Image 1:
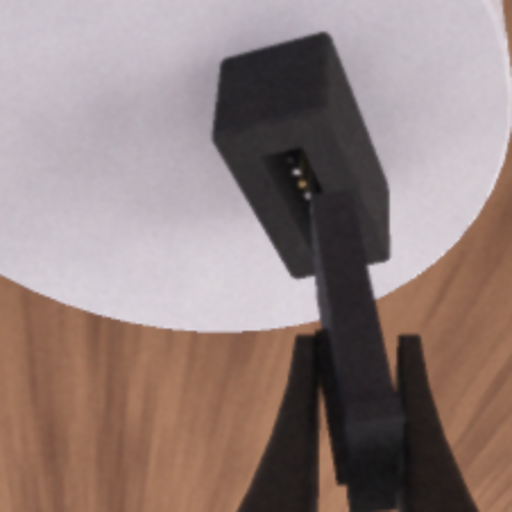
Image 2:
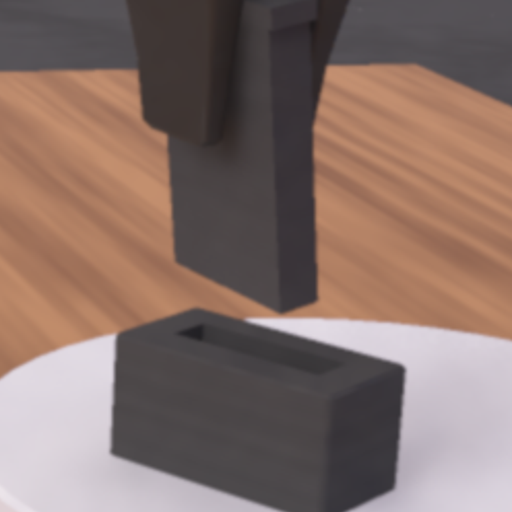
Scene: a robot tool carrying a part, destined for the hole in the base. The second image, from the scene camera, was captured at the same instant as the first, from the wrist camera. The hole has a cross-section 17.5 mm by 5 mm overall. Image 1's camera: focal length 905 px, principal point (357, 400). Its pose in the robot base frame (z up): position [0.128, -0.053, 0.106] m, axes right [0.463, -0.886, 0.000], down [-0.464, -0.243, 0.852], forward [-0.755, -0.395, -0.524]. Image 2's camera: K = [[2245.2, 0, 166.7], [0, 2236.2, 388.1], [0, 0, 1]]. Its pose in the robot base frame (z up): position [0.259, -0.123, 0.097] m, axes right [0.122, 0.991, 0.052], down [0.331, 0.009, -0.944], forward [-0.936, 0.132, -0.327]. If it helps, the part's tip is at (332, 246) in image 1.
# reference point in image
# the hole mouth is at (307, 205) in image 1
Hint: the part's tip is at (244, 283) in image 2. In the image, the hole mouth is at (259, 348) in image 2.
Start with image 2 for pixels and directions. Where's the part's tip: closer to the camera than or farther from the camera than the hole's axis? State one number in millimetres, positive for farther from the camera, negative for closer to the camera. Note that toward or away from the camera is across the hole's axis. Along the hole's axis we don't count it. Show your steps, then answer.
Image 2: tip at (244, 283), hole at (259, 348)
Image 1: tip at (332, 246), hole at (307, 205)
Let g be the gap along the axis, d the offset away from image 2's camera, and s the offset to the right in image 2
s ≈ -1.8 mm
In image 2 it looks 6.1 mm out along the axis: 0.95 g + 0.31 d = 6.1
In image 1 it looks 3.0 mm across the axis (right is positive): -0.55 d - 0.83 s = 3.0
Solving: g = 7.3 mm, d = -2.7 mm
Answer: -2.7
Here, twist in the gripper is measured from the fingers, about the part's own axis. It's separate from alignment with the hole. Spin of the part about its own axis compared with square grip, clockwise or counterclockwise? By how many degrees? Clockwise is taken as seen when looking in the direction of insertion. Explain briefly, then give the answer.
Across its tip, its midline runs from (225, 290) to (263, 277)
Square in the fingers, that would run from (225, 290) to (263, 277)
So it's rolled about 0°
Answer: 0°
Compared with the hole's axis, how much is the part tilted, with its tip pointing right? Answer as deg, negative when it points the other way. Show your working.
Tip at (244, 283)
20 mm back along its center line: (235, 82)
If it were straight, that would be at (258, 76)
The difference has a component of 22.4 px left
At about 10.89 px/mm, that's 22.4 / 10.89 = 2.1 mm
Its tail end leans asin(2.1 / 20) = 6° that way, so its tip points right
Answer: 6
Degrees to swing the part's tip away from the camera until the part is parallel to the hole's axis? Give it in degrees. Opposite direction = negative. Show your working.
If it were straight, the part would be seen about 74° from end-on
It's seen about 67° from end-on
Its tail end leans 74 - 67 = 7° closer to the camera, so its tip points farther from the camera
Answer: -7
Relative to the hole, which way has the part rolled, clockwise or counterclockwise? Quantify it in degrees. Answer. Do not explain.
17° clockwise
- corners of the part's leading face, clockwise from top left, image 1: (309, 193), (351, 188), (352, 292), (315, 296)
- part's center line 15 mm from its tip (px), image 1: (352, 351)
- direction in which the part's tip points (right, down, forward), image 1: [-0.15, -0.83, 0.54]
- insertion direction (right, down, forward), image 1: [0.00, -0.85, 0.52]
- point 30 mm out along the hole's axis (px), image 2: (280, 43)
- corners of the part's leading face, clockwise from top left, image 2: (174, 264), (212, 252), (318, 303), (280, 316)
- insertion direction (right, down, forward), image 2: [-0.05, 0.94, 0.33]
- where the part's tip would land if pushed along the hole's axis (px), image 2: (240, 355)
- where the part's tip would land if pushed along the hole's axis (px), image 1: (333, 199)
